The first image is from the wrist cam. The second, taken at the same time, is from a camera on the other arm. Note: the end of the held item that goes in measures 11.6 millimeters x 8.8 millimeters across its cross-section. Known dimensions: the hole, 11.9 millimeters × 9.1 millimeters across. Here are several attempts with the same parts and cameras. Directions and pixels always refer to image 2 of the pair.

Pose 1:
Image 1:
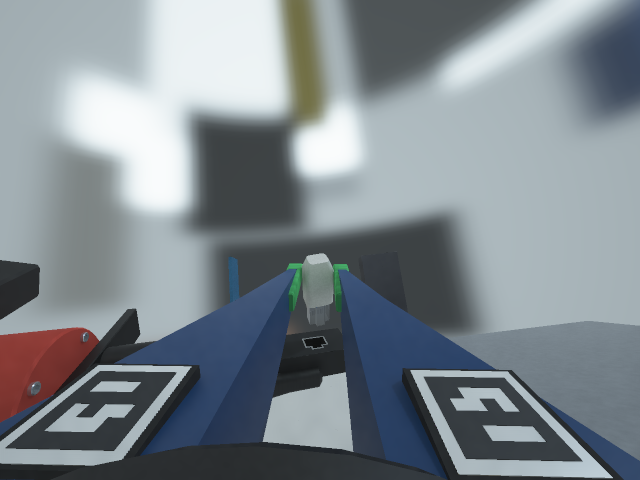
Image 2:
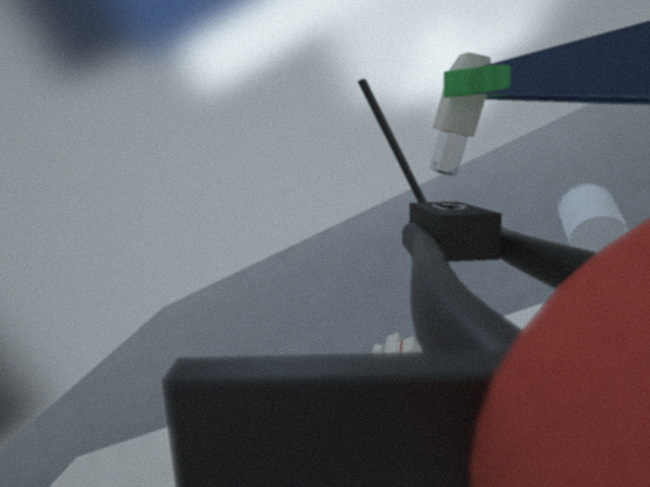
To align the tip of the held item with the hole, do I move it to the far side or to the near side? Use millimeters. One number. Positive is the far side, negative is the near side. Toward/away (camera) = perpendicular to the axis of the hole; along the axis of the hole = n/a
-1

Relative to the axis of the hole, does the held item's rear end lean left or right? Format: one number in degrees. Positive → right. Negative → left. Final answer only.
14

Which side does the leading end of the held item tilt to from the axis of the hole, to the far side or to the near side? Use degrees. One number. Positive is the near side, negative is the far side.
-4

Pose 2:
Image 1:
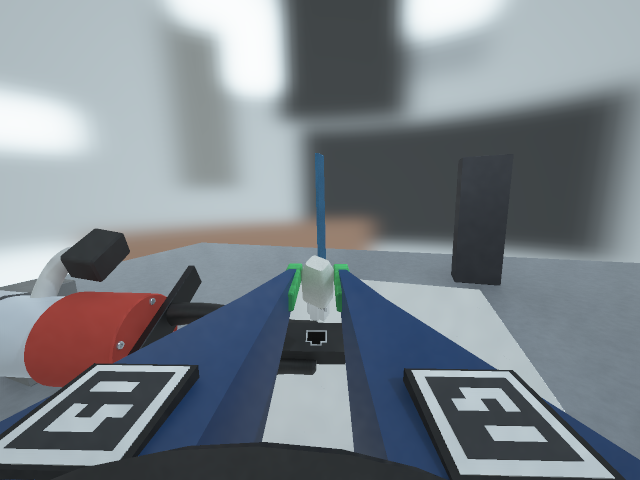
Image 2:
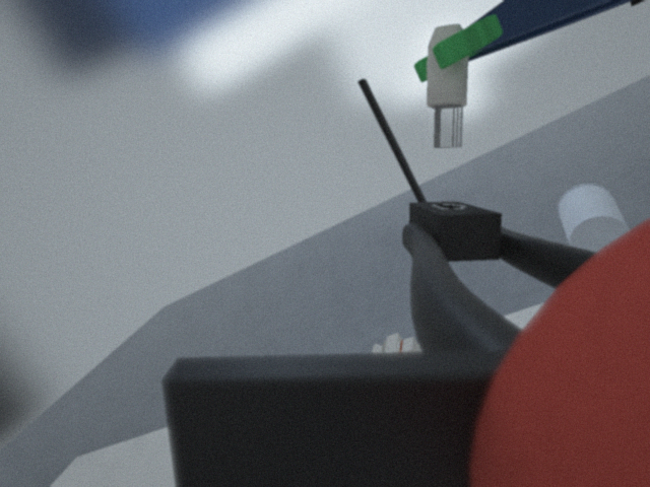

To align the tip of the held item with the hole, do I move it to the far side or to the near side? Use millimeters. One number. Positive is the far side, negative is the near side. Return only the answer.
-1

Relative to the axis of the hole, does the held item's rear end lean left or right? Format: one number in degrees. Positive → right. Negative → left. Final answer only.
0

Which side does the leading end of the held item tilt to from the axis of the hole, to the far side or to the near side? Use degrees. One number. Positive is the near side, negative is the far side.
0

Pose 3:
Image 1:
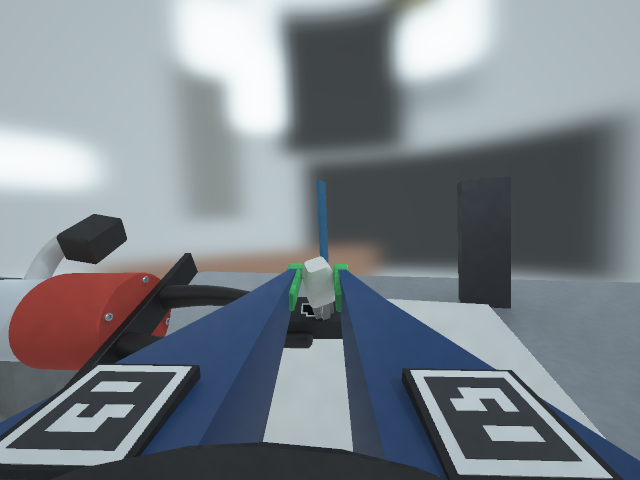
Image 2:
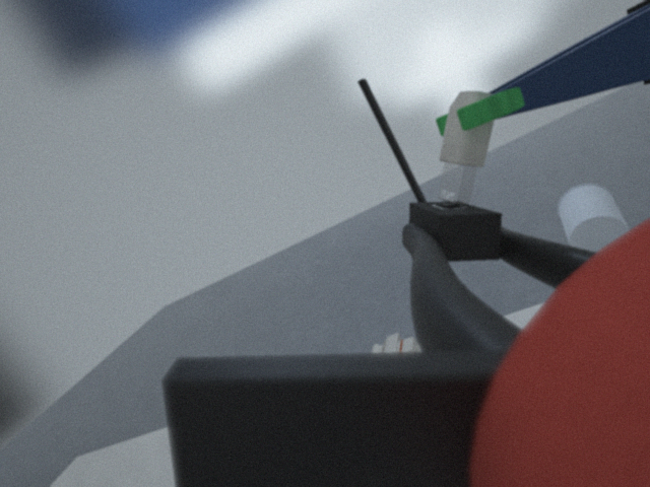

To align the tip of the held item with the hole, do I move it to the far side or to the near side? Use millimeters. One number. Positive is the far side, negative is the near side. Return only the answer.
-8

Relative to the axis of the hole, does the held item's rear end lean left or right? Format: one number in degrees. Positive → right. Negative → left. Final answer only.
10

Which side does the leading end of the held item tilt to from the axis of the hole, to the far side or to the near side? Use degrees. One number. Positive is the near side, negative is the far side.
-1
